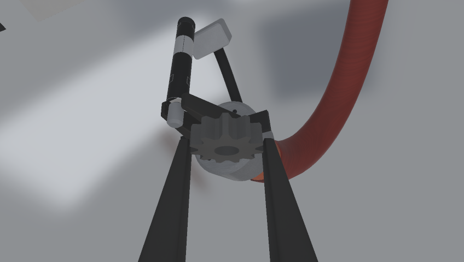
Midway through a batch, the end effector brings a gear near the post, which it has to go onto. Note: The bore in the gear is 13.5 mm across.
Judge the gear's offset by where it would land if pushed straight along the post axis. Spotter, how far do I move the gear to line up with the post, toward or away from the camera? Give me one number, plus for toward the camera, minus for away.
-43 mm

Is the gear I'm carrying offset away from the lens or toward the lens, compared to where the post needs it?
It's offset toward the lens.

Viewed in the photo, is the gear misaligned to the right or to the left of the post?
Right

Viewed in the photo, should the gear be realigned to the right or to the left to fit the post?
Left

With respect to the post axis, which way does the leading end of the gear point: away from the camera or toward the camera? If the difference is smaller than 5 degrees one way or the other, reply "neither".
neither

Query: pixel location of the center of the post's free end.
[174, 125]

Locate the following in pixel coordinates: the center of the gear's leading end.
[226, 131]

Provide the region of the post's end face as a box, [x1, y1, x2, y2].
[169, 122, 179, 128]

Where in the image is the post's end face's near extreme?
[174, 122]

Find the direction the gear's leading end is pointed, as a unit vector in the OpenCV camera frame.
[-0.01, -0.89, 0.46]

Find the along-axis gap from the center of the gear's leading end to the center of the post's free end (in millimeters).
26 mm

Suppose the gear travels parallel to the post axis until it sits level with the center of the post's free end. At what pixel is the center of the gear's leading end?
[225, 93]

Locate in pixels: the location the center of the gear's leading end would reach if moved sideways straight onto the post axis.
[170, 157]

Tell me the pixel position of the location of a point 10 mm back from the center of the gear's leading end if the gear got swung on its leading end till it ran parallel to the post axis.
[226, 148]
